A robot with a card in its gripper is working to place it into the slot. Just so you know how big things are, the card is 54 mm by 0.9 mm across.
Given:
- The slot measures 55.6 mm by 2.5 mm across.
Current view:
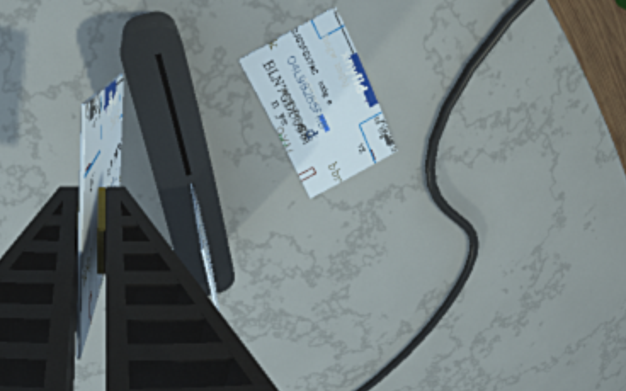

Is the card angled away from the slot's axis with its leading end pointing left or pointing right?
Right

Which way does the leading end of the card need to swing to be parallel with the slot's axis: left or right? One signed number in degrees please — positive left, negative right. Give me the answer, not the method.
3

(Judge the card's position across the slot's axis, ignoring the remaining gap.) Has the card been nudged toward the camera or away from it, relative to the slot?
Toward it

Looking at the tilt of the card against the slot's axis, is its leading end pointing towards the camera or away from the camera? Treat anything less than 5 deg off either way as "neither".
Away

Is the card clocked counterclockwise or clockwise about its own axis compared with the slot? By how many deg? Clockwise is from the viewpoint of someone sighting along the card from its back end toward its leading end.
Clockwise, 17 deg

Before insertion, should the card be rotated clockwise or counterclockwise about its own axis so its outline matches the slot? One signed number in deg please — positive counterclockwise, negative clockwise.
17
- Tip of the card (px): (119, 152)
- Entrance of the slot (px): (174, 117)
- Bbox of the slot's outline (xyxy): [154, 53, 191, 176]
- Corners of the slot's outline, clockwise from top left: (154, 54), (161, 53), (191, 174), (186, 176)
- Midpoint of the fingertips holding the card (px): (92, 209)
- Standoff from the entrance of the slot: 47 mm
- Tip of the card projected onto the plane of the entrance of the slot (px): (123, 107)
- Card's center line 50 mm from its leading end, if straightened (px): (113, 229)
